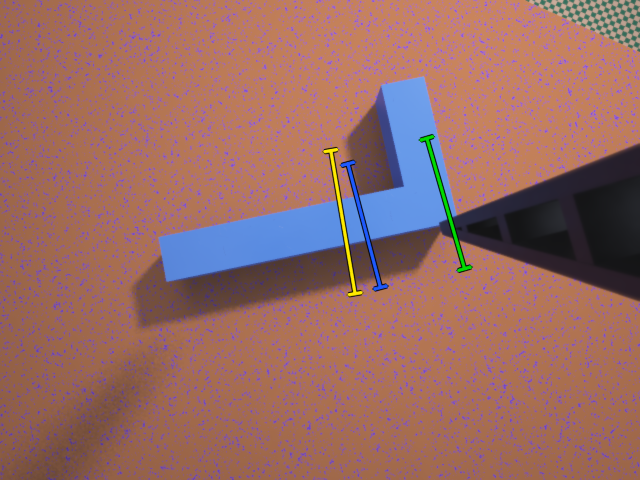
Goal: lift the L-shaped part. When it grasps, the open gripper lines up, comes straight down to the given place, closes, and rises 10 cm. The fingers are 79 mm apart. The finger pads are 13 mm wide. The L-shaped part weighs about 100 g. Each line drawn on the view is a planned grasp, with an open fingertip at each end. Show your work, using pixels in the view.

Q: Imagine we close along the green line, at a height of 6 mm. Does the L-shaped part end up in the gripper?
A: Open fingertips: [426, 138] and [464, 268]
Way in: a finger hits the L-shaped part at [421, 124].
Answer: No
